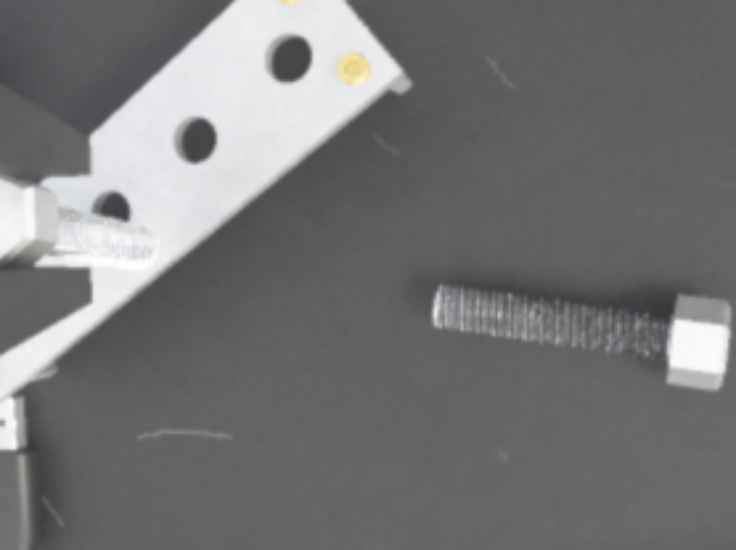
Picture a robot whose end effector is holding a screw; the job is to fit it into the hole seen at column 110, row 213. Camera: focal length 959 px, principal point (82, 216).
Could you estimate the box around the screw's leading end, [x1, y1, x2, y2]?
[120, 227, 158, 270]

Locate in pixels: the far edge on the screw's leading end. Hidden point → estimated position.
(120, 248)

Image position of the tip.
(139, 248)

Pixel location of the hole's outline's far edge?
(91, 213)

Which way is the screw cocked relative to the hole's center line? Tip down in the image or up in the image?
Down

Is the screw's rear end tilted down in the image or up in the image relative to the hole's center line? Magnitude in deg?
Up, 6°

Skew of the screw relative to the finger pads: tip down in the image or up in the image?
Down

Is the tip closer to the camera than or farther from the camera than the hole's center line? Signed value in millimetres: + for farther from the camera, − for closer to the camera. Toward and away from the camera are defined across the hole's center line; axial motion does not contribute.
-12.9

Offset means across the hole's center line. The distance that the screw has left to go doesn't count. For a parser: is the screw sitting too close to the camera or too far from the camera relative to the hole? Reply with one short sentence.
It is too close to the camera.

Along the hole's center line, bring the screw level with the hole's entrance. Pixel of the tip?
(170, 247)

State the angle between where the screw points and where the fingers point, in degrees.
6°

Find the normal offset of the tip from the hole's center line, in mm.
14.5 mm
